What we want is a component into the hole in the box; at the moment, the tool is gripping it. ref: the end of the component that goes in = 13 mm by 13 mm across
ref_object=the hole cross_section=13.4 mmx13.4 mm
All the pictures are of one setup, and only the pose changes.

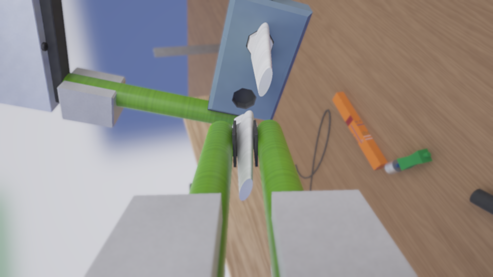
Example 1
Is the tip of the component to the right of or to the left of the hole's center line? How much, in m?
0.0000 m

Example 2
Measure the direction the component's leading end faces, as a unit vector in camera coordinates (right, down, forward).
[-0.01, -0.62, 0.78]

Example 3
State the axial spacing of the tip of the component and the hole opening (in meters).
0.0258

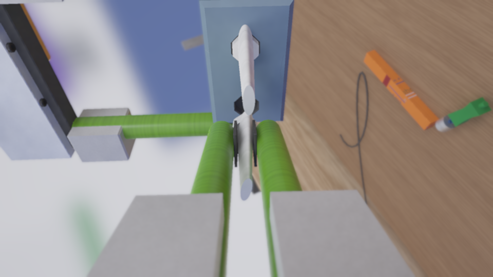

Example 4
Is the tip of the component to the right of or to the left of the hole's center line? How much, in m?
0.0015 m left

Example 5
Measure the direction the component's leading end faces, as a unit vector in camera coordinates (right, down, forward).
[-0.02, -0.62, 0.78]

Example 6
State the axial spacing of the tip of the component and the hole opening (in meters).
0.0118

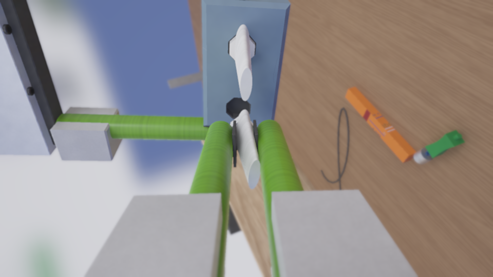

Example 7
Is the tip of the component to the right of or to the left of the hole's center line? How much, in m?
0.0010 m right

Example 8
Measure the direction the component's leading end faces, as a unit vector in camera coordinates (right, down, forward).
[-0.13, -0.45, 0.89]

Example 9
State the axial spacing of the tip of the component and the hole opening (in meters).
0.0129

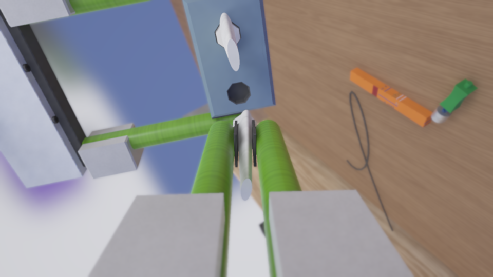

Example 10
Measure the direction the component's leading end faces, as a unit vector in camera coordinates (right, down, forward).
[-0.02, -0.62, 0.78]

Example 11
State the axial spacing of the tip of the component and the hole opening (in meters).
0.0294

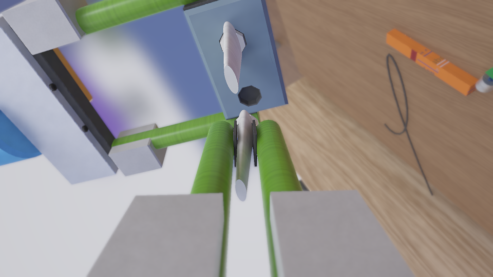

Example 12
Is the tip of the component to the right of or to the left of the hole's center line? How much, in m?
0.0023 m left

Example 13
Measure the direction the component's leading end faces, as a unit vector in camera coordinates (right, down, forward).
[0.05, -0.64, 0.77]

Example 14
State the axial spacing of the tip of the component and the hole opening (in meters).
0.0290

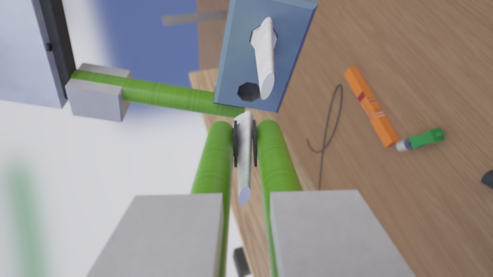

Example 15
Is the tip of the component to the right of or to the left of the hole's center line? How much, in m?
0.0024 m left

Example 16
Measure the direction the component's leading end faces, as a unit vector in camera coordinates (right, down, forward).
[0.00, -0.70, 0.71]

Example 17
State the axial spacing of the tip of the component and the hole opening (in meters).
0.0274

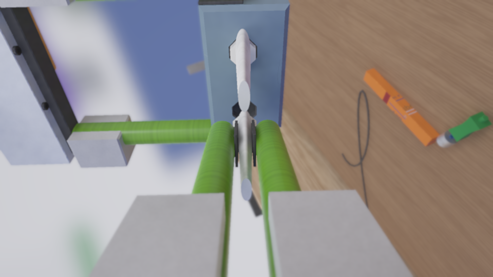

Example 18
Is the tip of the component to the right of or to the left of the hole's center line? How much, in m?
0.0000 m

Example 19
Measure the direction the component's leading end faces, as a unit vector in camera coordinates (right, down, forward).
[-0.02, -0.62, 0.78]

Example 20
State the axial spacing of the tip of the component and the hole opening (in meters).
0.0116

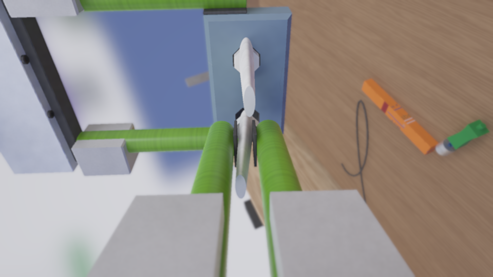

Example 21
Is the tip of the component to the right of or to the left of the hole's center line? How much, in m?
0.0004 m left

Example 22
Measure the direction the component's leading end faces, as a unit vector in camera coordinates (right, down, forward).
[0.06, -0.59, 0.81]

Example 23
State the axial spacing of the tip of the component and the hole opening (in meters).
0.0114
